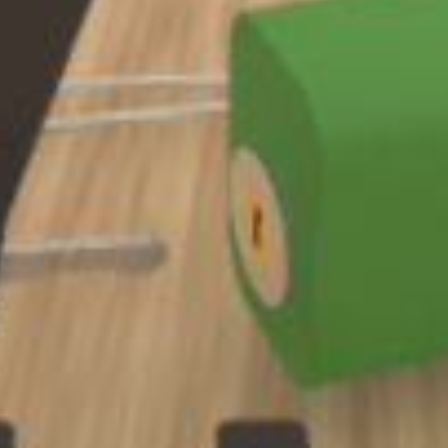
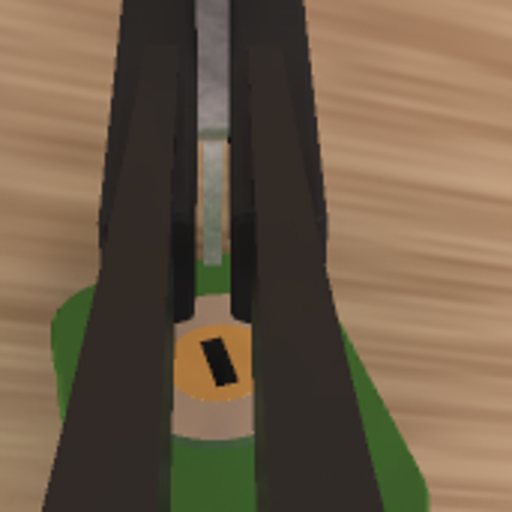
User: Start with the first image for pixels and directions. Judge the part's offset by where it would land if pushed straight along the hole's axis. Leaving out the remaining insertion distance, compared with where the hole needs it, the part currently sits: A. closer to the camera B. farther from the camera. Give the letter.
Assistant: B
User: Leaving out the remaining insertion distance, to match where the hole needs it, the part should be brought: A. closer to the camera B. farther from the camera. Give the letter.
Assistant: A
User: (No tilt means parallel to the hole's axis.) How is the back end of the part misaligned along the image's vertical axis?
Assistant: Tilted up
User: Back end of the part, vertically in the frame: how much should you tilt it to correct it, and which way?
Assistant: 8°, down
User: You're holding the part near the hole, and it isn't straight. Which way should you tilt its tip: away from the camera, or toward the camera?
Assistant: toward
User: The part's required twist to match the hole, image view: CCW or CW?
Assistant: CCW
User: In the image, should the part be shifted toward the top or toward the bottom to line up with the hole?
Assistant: Toward the top
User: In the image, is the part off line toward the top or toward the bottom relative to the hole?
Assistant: Toward the bottom
